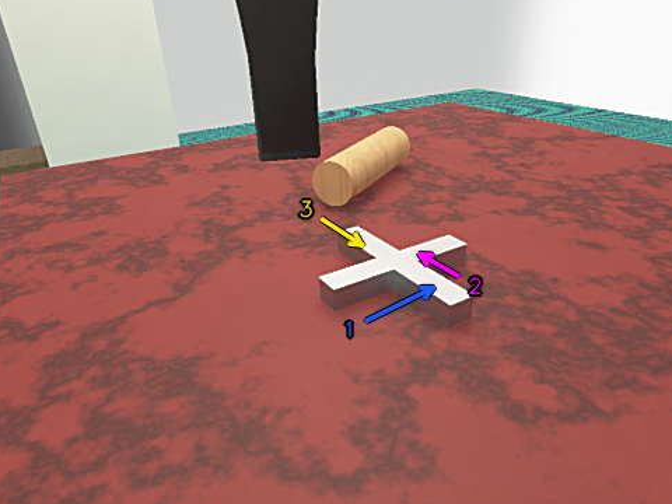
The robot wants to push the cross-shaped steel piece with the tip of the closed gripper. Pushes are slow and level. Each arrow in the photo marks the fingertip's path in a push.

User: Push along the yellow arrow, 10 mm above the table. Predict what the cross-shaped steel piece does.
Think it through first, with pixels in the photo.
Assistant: The push goes from [322, 219] to [361, 245].
In the photo, it goes mostly right.
The center of mass is at [396, 270].
The push's line passes through the center of mass.
Pushing right, through the center of mass, slides it with almost no turn.
Answer: It slides along with almost no turn.
